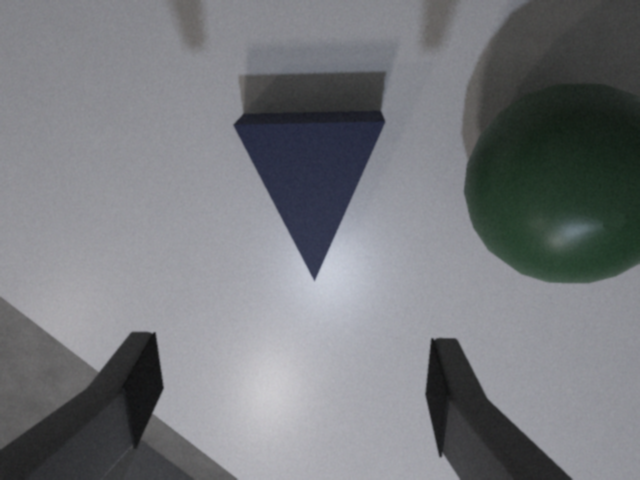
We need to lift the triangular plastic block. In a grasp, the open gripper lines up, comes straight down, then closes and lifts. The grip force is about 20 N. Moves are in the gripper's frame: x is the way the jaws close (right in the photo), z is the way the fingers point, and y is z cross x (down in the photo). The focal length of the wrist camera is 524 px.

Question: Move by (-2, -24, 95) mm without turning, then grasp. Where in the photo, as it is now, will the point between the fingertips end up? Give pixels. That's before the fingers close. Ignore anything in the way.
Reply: (305, 167)

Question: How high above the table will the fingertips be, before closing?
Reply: 16 mm

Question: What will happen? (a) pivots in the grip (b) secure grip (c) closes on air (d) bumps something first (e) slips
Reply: b
